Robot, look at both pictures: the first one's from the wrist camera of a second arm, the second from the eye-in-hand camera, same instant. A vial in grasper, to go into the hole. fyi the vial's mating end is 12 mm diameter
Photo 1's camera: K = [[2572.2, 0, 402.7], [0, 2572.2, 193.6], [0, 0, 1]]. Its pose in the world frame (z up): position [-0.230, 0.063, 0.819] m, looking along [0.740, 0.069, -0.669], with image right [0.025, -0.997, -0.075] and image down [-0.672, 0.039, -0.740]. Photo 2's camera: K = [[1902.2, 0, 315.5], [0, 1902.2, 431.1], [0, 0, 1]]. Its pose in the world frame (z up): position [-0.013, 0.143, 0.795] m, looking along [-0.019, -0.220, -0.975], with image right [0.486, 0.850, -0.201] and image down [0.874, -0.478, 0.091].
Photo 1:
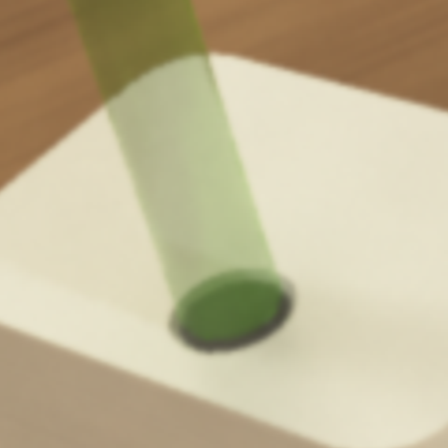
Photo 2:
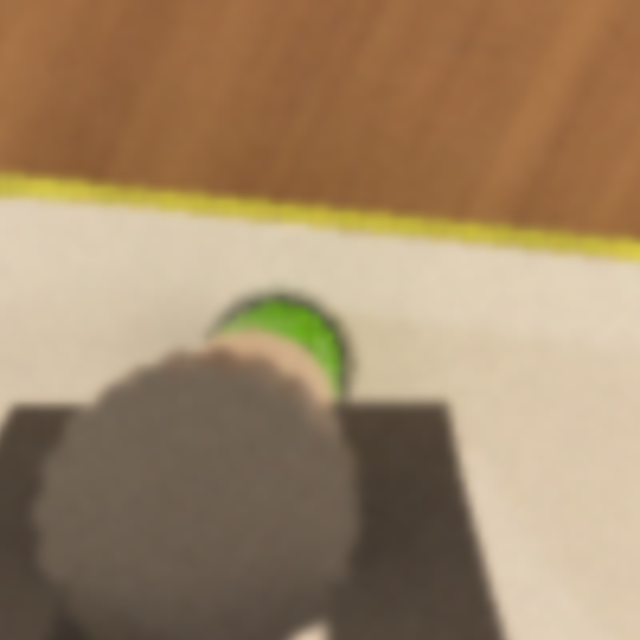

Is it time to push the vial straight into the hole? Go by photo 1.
Yes. It's lined up and straight, so slide it straight in.
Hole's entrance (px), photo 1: (232, 310)
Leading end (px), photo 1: (232, 309)
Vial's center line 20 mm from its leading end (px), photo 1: (185, 167)
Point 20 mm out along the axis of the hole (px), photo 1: (185, 169)
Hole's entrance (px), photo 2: (278, 364)
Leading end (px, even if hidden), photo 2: (278, 364)
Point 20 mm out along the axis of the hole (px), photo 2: (269, 382)
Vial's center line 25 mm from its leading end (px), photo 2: (266, 387)
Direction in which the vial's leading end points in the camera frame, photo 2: [0.02, -0.11, 0.99]
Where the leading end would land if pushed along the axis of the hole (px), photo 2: (278, 364)
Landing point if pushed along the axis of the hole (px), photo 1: (232, 310)
